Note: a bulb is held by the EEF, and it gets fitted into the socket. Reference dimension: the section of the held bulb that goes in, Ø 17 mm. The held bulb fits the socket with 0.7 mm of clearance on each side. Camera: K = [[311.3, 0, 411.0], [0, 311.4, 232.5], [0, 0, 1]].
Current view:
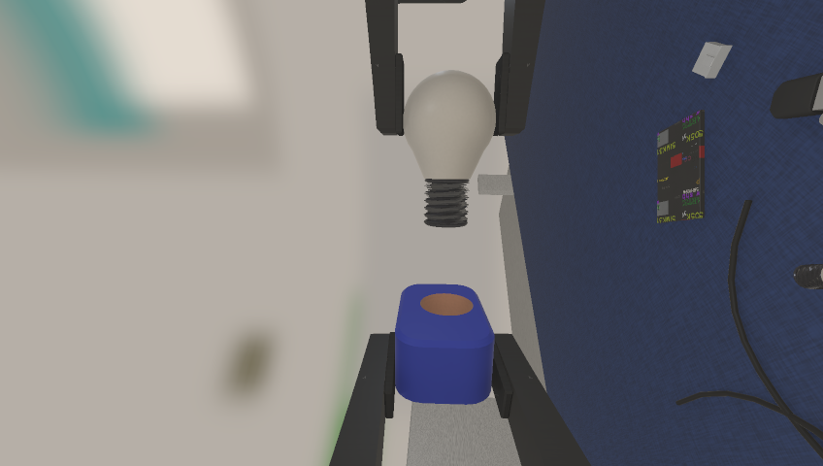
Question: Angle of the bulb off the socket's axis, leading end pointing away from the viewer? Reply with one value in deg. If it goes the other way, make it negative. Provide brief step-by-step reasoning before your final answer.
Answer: If it were straight, the bulb would be seen about 80° from end-on
It's seen about 80° from end-on
Its tail end leans 80 - 80 = 0°
Answer: 0

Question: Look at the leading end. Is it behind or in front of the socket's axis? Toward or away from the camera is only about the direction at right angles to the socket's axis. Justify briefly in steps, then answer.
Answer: Leading end at [445, 223], socket at [446, 303]
Gap along the axis ≈ 26.0 mm
Pushed straight in, it lands at [443, 288]
Its miss has a component of 15.0 px away from the viewer
Scale that way ≈ 1.05 px/mm
Offset = 15.0 / 1.05 = 14.3 mm
Answer: Behind
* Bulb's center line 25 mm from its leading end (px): [447, 156]
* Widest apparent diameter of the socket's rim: 53 px
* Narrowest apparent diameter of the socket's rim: 22 px
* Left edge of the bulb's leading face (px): [425, 223]
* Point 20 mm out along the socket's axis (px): [448, 248]
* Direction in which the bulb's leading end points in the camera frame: [-0.01, 0.98, 0.20]
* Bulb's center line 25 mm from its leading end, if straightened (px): [447, 156]
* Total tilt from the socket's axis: 0 degrees
